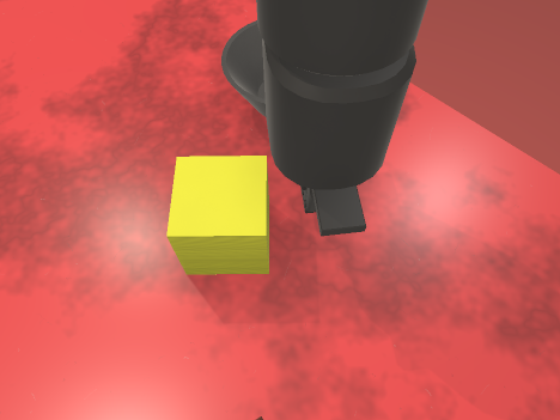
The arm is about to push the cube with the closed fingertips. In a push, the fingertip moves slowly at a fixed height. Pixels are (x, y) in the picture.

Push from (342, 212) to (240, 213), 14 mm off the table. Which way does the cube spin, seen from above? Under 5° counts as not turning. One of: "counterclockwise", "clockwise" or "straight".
counterclockwise
